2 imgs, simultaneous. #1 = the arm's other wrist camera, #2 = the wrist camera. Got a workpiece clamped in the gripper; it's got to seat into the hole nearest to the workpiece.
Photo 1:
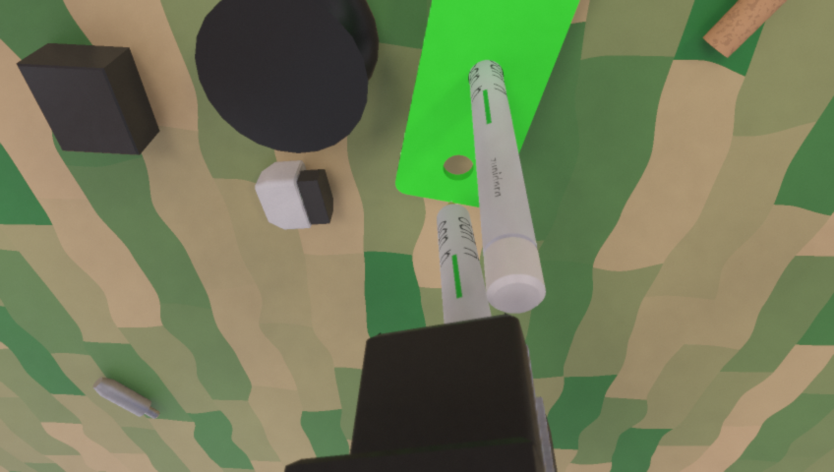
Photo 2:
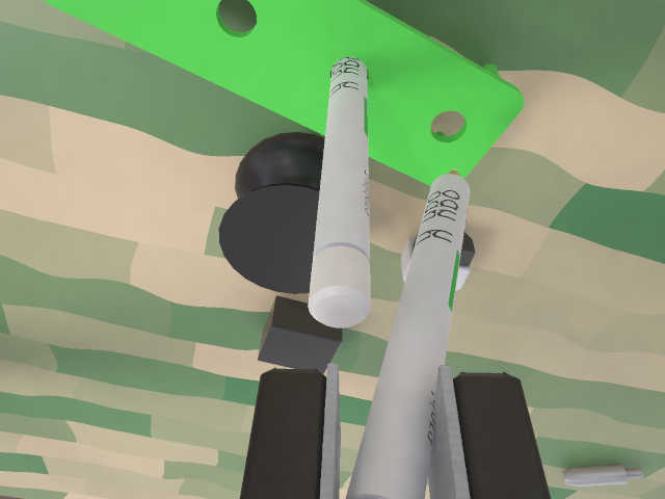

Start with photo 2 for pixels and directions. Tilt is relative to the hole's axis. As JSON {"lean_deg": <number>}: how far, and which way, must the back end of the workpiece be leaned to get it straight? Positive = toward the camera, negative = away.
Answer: {"lean_deg": -11}
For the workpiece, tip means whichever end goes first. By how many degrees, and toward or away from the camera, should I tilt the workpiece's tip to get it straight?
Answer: 11 degrees, toward the camera.
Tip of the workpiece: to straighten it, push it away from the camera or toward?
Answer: Toward
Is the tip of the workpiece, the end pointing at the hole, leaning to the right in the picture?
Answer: Yes
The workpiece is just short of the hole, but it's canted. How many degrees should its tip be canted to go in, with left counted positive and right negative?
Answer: +11°
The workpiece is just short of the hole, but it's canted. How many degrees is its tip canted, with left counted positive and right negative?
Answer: -11°
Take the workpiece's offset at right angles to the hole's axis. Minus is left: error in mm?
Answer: -1.0 mm
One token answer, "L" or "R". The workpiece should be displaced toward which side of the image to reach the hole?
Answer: R
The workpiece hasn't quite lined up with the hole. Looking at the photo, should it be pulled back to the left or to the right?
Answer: It should be pulled back to the right.
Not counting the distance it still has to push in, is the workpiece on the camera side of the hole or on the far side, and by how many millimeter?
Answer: On the far side, 2.5 mm.
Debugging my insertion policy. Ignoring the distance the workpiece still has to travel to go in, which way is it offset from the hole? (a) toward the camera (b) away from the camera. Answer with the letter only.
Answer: b
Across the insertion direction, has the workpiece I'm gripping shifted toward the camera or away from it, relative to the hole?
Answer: It has shifted away from the camera.
